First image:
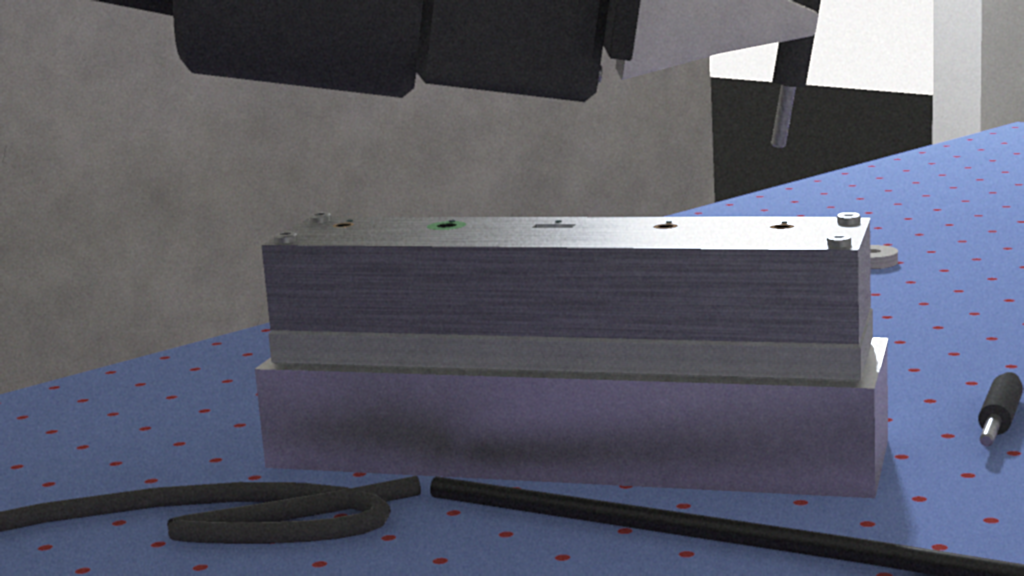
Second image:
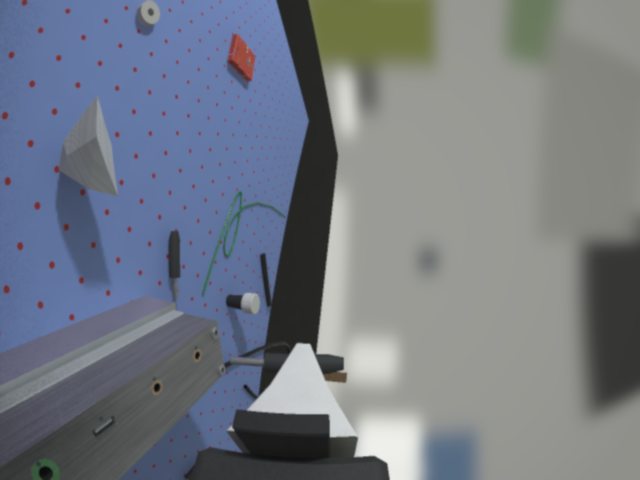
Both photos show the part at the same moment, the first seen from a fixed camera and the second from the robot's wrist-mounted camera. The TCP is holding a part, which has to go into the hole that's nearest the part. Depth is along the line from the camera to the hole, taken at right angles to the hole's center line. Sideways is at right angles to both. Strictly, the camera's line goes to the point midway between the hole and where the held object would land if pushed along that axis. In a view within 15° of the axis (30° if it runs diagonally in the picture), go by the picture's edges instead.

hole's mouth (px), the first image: [781, 226]
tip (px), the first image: [778, 146]
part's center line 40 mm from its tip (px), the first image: [802, 4]
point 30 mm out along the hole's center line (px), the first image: [779, 121]
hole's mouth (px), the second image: [197, 355]
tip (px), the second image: [230, 360]
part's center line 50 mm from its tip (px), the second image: [333, 363]
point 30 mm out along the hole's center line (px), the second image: [246, 367]
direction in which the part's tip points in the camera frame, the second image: [-1.00, 0.02, -0.01]
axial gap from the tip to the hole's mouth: 22 mm
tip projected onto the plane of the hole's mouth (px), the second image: [195, 350]
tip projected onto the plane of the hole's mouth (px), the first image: [779, 223]
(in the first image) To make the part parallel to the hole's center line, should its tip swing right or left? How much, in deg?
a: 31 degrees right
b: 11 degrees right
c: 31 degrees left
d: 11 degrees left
b
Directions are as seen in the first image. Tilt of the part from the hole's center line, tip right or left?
left
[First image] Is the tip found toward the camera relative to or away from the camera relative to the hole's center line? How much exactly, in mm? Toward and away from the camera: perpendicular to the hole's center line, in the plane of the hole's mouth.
away, 4 mm
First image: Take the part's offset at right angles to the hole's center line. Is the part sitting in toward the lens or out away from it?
out
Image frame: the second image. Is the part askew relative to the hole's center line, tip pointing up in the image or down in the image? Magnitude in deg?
down, 7 degrees
